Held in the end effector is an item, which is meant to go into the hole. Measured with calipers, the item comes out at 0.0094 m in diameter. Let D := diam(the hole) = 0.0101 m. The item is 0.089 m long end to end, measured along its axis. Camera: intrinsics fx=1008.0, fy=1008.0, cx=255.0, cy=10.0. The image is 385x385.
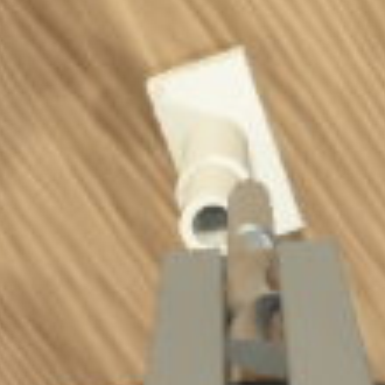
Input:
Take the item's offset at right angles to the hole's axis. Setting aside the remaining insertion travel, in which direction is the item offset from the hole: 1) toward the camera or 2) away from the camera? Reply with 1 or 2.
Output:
1

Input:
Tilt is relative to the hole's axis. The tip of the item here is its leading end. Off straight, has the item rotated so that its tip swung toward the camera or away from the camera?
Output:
Away from the camera

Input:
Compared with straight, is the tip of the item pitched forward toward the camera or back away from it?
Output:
The tip is pitched back away from the camera.

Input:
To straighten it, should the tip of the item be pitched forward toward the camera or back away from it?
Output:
The tip should be pitched forward toward the camera.

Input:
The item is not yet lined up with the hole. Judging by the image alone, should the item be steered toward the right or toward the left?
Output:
Toward the left
